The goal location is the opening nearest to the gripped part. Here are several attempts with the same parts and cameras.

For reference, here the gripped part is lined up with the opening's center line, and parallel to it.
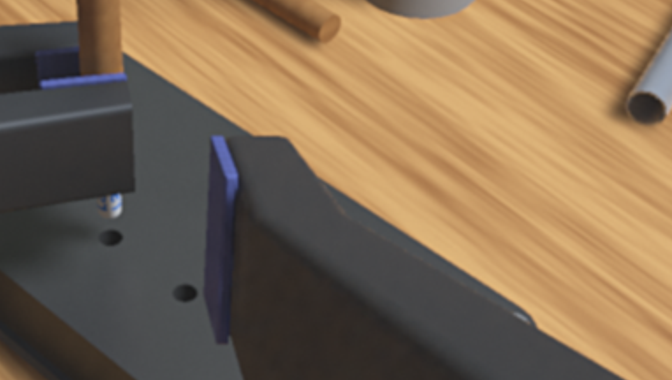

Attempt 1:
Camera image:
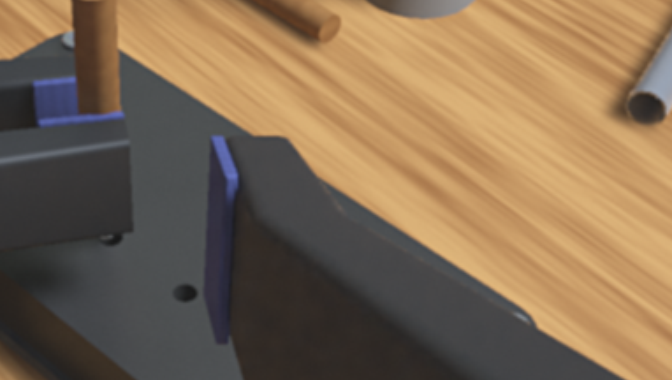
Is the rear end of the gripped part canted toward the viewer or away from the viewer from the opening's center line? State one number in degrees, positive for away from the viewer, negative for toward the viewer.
-8

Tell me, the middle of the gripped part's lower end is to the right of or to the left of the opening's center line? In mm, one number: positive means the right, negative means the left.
-1

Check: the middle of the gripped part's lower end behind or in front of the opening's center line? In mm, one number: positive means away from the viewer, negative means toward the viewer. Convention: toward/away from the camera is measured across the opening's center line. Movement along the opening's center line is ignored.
0

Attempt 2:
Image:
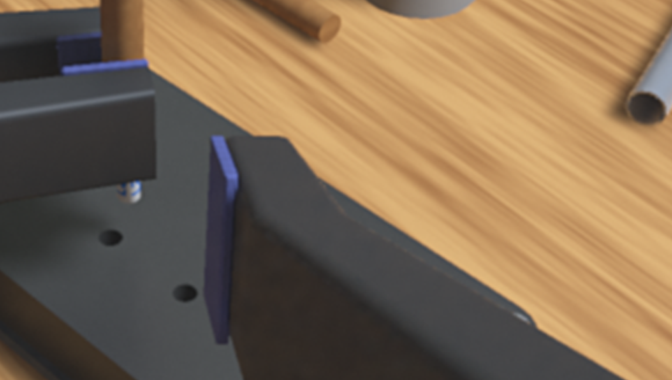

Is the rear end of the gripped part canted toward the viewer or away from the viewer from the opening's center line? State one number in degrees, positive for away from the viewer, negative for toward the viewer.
-2

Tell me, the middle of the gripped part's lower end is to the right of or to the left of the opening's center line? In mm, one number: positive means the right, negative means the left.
+4

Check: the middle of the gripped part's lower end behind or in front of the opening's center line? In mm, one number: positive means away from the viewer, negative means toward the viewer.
+2

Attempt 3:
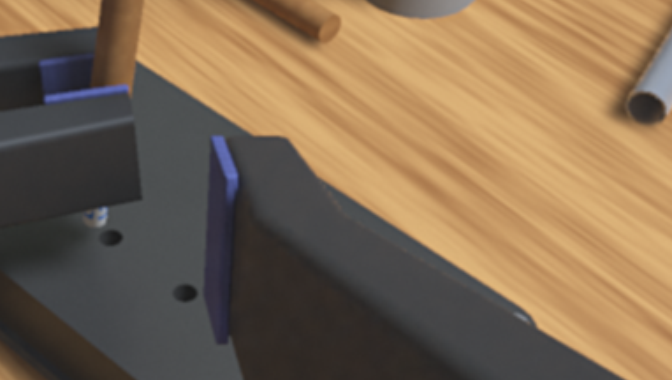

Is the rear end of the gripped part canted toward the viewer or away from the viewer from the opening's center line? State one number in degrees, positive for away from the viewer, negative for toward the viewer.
+5

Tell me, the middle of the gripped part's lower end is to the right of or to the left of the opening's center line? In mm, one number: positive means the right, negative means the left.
-3

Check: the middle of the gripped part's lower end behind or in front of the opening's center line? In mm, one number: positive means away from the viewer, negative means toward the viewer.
0

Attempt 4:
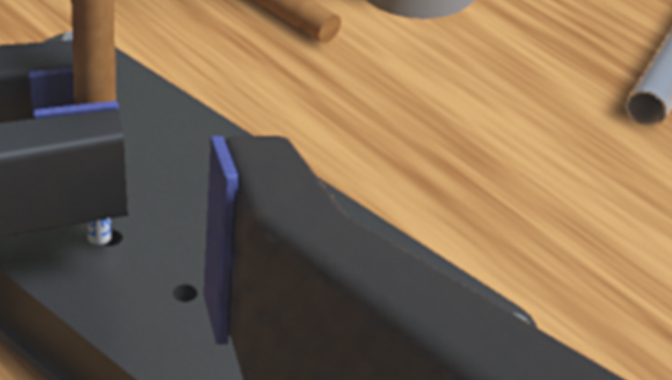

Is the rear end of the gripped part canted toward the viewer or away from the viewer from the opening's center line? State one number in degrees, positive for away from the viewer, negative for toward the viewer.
+6

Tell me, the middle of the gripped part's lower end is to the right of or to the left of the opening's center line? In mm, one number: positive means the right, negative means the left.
-2

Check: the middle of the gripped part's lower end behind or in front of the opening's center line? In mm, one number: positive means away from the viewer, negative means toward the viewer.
-1

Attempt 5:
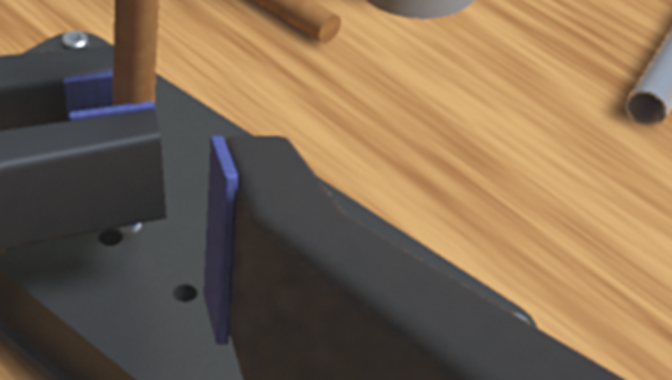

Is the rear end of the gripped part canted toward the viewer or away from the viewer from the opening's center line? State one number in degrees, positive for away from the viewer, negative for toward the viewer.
-5

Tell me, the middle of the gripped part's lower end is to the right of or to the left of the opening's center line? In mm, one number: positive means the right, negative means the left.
+4

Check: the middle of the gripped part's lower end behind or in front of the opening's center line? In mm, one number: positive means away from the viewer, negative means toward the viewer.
0
